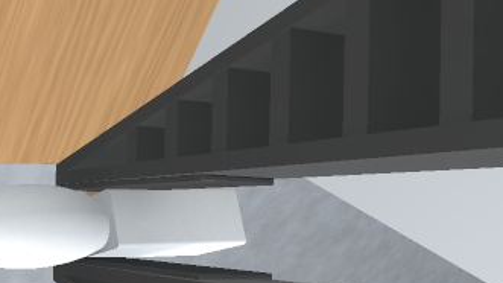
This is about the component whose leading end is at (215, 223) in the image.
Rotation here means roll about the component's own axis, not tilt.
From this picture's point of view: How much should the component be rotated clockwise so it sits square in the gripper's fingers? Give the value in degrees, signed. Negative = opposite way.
14

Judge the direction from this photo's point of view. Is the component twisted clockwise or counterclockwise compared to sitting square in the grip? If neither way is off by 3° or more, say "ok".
counterclockwise
